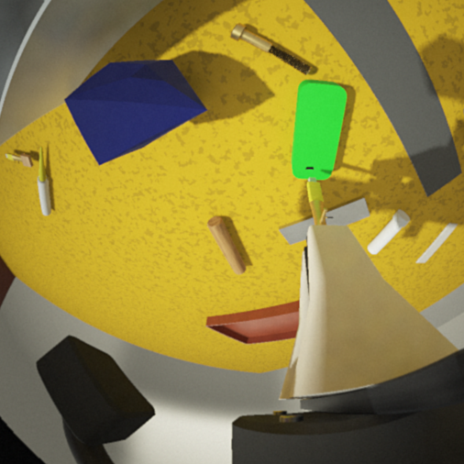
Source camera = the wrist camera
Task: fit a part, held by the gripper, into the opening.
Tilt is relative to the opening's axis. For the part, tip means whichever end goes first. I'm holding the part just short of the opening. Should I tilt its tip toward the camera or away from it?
Away from the camera.

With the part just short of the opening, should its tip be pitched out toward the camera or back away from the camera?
Back away from the camera

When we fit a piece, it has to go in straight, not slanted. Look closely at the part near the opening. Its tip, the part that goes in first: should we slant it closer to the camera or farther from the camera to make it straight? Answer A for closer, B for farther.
B
